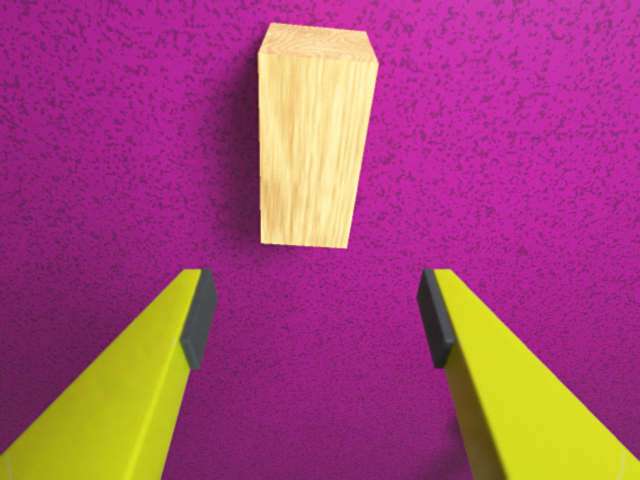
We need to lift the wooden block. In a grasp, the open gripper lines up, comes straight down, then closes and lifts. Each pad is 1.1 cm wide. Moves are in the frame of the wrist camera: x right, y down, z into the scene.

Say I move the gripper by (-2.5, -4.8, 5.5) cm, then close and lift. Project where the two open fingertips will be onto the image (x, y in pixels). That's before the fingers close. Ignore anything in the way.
(190, 147) and (321, 147)

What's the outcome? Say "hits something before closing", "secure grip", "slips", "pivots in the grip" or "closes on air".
hits something before closing

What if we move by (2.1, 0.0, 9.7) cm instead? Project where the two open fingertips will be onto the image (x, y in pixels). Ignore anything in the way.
(308, 261) and (411, 261)

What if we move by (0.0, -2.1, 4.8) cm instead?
(249, 214) and (386, 214)

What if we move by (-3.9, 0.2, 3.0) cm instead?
(122, 277) and (278, 277)

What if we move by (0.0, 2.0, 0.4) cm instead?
(219, 354) and (414, 354)

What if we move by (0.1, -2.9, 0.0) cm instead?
(220, 170) and (423, 170)

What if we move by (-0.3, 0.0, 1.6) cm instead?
(218, 276) and (394, 276)

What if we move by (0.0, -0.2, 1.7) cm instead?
(230, 268) and (404, 268)
